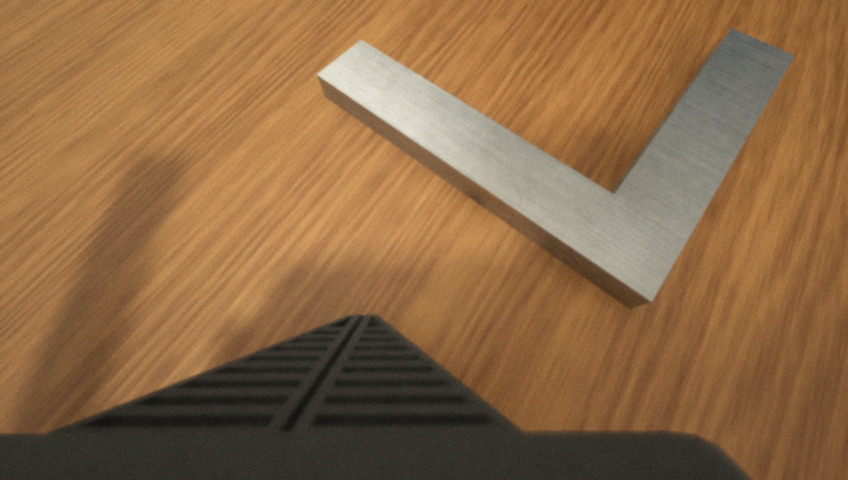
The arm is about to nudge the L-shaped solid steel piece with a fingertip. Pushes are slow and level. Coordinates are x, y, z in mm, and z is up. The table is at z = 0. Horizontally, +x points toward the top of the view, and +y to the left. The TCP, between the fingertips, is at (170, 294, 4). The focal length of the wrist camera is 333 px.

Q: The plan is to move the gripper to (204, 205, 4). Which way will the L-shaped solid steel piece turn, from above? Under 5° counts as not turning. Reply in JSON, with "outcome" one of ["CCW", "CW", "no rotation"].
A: {"outcome": "CCW"}

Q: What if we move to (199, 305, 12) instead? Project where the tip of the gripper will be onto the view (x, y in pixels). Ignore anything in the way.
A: (332, 236)
